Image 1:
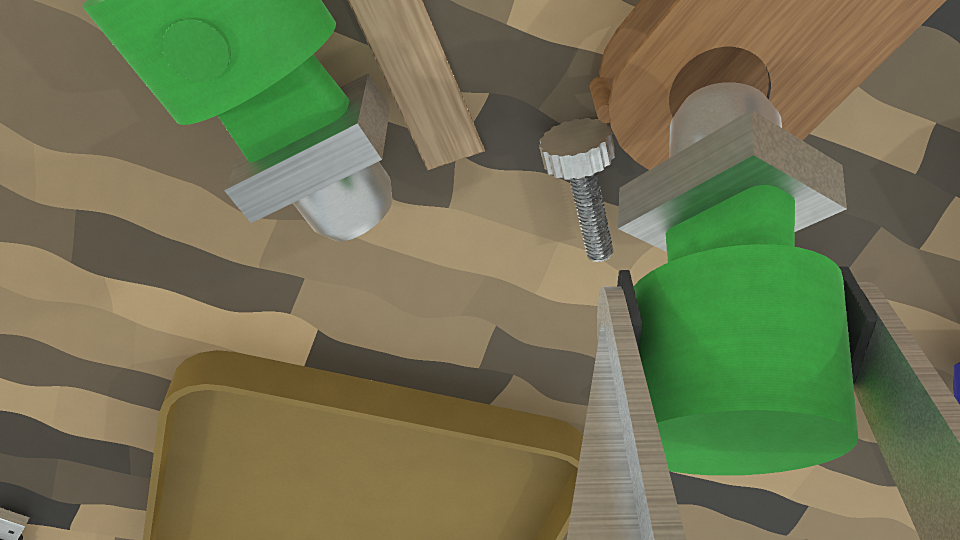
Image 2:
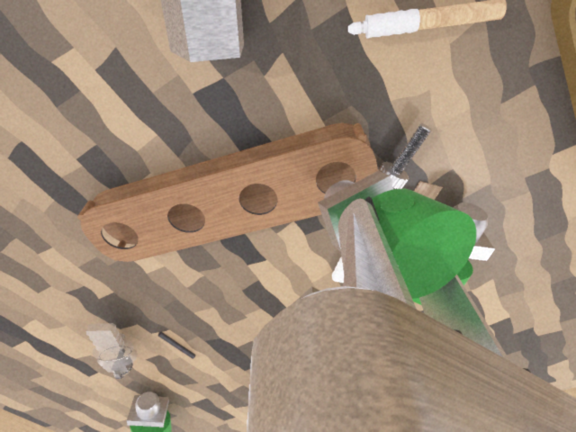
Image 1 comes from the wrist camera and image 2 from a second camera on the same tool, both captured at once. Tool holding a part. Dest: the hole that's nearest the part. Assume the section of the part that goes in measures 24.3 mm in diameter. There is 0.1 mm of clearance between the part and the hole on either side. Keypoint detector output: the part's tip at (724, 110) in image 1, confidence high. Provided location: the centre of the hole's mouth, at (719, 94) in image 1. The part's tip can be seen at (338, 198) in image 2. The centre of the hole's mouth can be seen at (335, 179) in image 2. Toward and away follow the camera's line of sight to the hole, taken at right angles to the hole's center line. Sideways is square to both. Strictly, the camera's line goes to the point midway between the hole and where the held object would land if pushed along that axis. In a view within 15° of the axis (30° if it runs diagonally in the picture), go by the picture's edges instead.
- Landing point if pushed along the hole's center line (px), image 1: (710, 83)
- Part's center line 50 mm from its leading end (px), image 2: (390, 229)
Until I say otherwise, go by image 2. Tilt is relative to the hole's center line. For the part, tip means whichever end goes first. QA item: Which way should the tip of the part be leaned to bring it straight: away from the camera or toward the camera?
The tip should be leaned 11° toward the camera.
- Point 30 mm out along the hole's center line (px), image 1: (752, 155)
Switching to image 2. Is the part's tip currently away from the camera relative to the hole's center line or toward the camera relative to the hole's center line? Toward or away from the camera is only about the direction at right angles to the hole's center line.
Away
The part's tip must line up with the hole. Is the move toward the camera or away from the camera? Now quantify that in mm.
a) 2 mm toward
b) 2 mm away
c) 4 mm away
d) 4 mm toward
d
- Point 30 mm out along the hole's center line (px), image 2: (341, 209)
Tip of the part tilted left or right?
Left
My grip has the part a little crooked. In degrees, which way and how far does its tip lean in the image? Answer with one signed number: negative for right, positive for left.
24°
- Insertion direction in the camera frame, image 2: [-0.01, -0.62, 0.79]
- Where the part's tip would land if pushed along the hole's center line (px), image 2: (335, 184)
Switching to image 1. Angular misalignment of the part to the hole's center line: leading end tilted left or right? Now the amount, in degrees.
Right, 20°
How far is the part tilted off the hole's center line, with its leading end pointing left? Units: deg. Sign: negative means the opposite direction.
-20
